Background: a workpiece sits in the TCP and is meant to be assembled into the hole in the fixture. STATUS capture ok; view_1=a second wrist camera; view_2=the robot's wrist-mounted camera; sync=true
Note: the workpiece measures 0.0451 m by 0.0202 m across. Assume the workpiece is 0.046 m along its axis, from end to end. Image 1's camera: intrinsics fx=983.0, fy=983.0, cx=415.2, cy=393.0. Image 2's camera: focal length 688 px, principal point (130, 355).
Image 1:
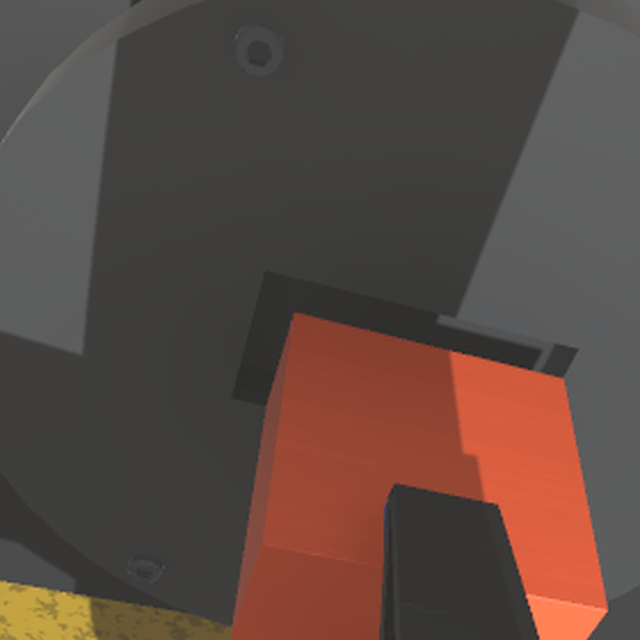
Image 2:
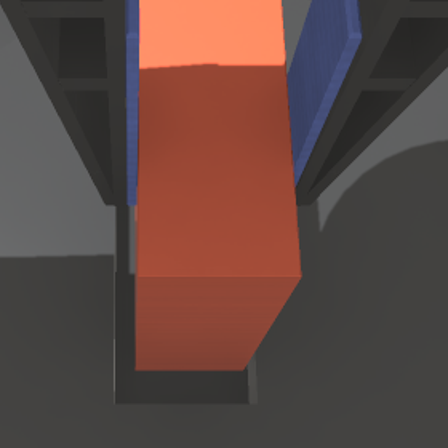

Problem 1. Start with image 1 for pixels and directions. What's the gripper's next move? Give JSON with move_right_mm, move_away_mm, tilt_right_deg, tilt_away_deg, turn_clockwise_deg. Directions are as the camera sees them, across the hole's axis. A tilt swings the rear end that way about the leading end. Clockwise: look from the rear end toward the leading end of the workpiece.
{"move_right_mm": -1.9, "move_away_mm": -1.2, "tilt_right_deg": 0, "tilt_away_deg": 0, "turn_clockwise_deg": 0}
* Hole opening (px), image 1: (402, 374)
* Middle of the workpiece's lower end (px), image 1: (413, 391)
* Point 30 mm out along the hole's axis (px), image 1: (403, 508)
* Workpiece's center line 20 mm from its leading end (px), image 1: (414, 478)
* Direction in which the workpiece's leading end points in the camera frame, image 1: [-0.01, -0.66, 0.75]
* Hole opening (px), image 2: (182, 276)
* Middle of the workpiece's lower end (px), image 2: (186, 259)
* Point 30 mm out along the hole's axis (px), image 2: (196, 202)
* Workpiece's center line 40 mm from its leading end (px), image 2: (208, 144)
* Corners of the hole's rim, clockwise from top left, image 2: (115, 161), (245, 161), (257, 404), (113, 404)
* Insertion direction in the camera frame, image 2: [0.00, 0.28, 0.96]
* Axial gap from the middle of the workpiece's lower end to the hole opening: 3.0 mm
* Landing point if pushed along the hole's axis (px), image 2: (185, 266)
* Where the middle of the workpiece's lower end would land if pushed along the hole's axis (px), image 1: (413, 379)
